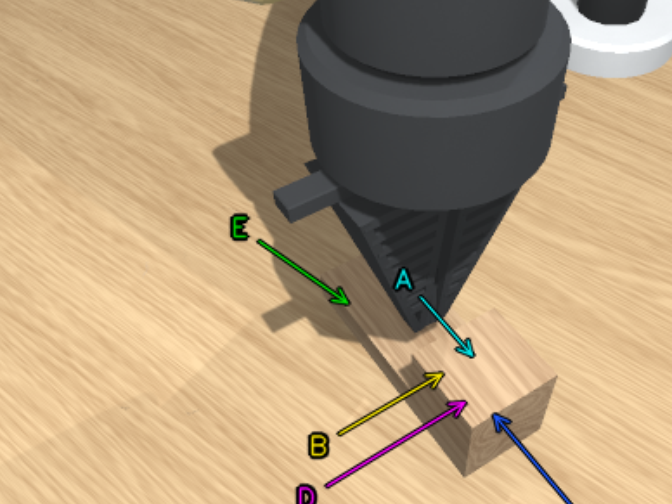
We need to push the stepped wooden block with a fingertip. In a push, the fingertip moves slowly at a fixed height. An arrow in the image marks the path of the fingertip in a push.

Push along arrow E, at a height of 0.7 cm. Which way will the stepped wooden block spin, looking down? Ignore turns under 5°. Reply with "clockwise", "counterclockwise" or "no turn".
no turn
